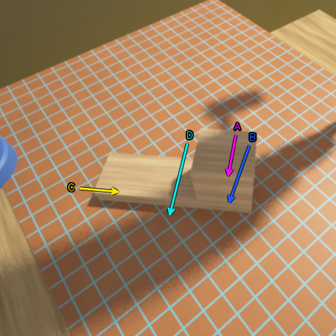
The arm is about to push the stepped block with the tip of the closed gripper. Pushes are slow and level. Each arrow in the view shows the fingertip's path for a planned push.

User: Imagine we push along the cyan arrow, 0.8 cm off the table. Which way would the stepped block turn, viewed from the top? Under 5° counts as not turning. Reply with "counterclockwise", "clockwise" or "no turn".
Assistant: counterclockwise
